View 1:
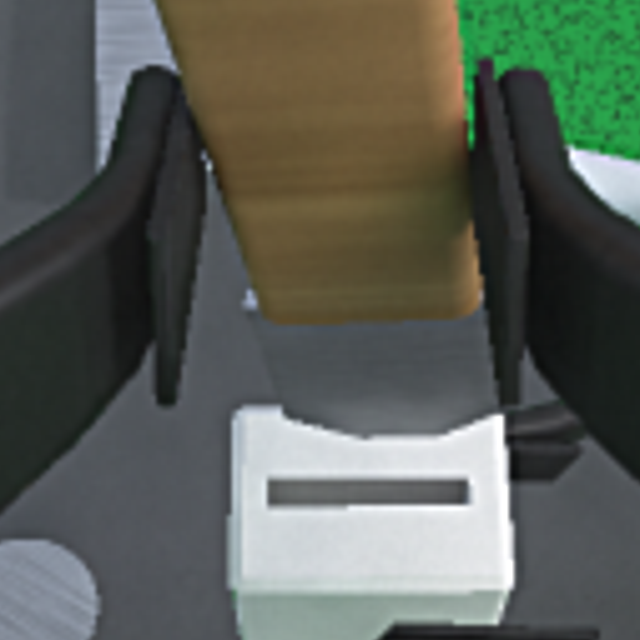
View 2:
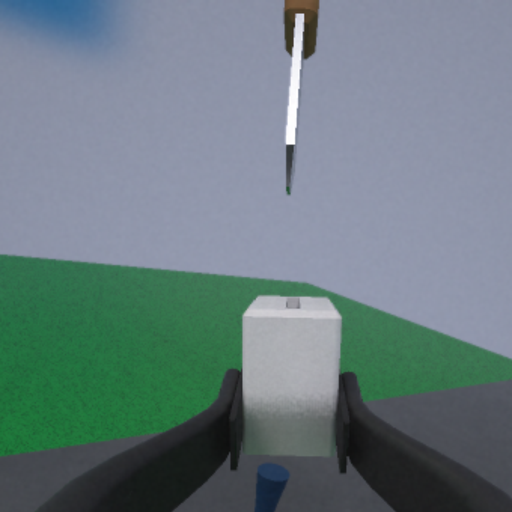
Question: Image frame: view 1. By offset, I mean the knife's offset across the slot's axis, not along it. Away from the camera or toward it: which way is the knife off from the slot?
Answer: toward
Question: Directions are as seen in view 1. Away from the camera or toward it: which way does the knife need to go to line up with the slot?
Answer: away
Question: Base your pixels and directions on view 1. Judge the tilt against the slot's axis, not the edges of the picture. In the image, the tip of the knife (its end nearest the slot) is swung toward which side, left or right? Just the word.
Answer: right
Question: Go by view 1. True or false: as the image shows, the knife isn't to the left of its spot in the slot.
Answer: True
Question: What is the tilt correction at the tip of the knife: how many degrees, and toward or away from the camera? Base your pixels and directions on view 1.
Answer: 3° away from the camera
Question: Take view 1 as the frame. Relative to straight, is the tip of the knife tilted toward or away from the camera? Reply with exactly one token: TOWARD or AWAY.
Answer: TOWARD
